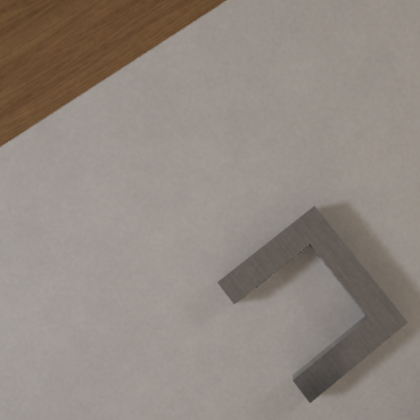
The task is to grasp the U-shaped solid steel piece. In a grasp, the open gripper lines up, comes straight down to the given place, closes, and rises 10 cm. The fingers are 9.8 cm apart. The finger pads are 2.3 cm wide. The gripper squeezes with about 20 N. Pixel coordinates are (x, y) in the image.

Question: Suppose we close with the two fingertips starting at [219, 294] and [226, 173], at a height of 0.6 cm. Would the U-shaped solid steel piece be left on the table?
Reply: Yes
